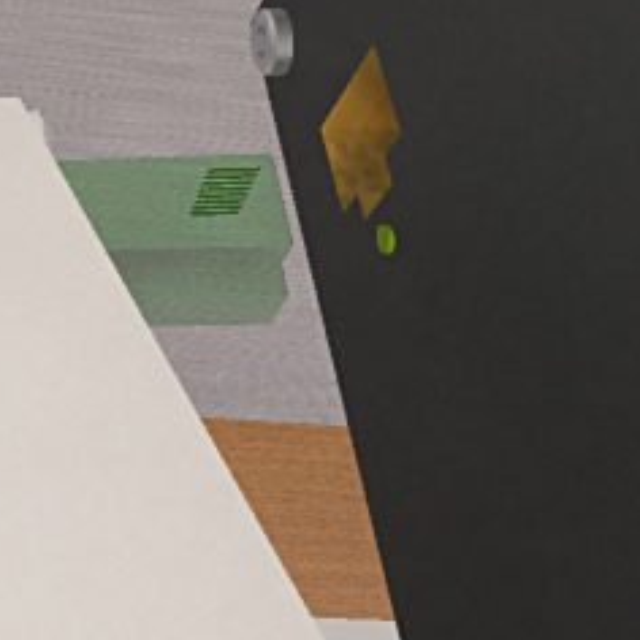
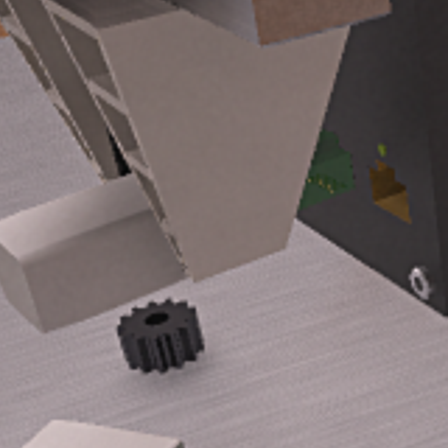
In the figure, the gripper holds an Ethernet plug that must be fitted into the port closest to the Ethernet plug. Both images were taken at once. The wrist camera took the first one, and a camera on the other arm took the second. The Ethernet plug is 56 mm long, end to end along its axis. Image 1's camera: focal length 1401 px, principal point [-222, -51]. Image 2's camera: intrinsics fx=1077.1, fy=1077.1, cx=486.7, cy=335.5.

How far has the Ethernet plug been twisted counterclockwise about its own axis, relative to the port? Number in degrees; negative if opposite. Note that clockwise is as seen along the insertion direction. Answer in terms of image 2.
-1
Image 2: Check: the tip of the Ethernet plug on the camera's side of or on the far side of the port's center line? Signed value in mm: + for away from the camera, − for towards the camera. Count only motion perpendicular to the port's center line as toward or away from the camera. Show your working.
Image 2: tip at [334, 160], port at [389, 194]
Image 1: tip at [265, 234], port at [358, 130]
Let g be the gap along the axis, d the offset away from image 2's camera, and s the offset downward in image 2
s ≈ -8.7 mm
In image 2 it looks 6.8 mm out along the axis: 0.89 g + 0.45 d + 0.01 s = 6.8
In image 1 it looks 7.1 mm across the axis (down is positive): -0.82 d - 0.57 s = 7.1
Solving: g = 9.1 mm, d = -2.6 mm
=> -2.6
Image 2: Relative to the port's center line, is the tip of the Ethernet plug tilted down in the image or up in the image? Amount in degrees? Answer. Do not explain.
2 degrees up
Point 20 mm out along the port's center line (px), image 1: [88, 130]
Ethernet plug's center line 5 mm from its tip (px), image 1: [192, 236]
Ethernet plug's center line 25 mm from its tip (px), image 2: [204, 209]
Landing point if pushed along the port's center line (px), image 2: [378, 145]
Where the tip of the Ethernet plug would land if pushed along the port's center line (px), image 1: [396, 234]
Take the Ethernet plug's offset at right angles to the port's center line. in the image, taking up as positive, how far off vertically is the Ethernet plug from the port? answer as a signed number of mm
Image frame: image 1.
-7.3 mm
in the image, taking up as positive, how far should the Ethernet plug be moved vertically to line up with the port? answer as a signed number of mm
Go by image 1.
+7.3 mm
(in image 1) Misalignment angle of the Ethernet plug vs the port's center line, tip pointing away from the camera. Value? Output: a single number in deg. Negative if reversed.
-3
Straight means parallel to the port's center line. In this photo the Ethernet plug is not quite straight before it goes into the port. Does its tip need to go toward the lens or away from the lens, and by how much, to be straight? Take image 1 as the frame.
Away from the lens, 3°
